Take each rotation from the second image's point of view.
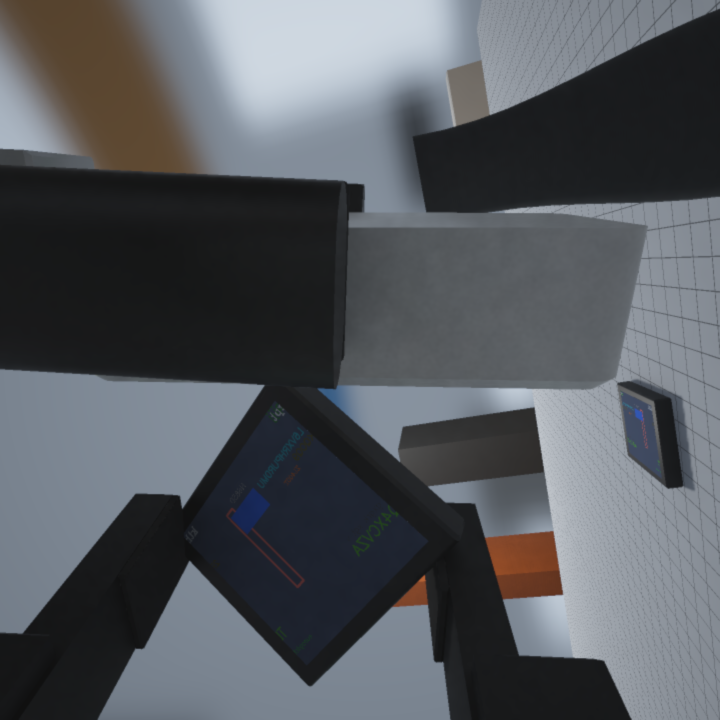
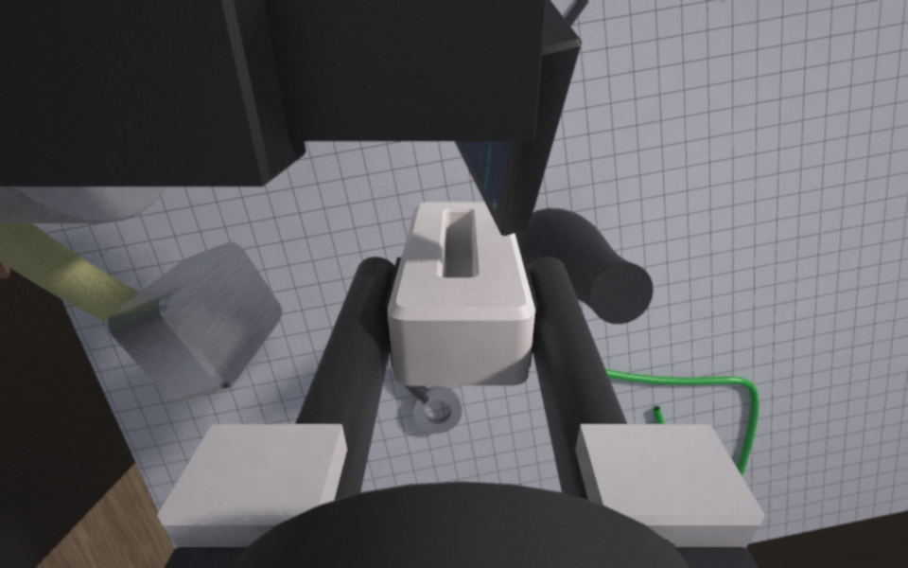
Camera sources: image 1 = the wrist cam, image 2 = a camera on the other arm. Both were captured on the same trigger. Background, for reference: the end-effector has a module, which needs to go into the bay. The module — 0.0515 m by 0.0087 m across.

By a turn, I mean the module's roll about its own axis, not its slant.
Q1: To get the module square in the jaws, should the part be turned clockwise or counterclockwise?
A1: clockwise
